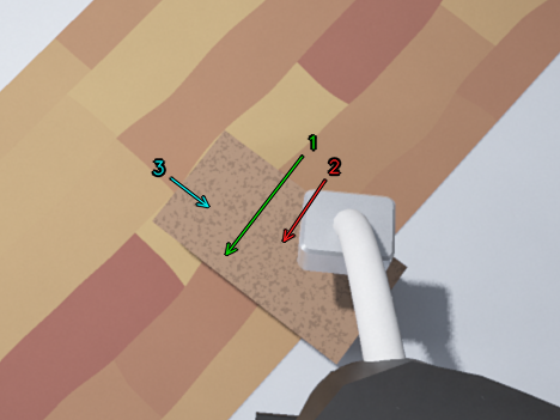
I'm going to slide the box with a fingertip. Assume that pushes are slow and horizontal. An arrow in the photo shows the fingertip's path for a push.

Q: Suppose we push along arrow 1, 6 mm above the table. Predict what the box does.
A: It slides, and turns counterclockwise by about 40° (seen from above).
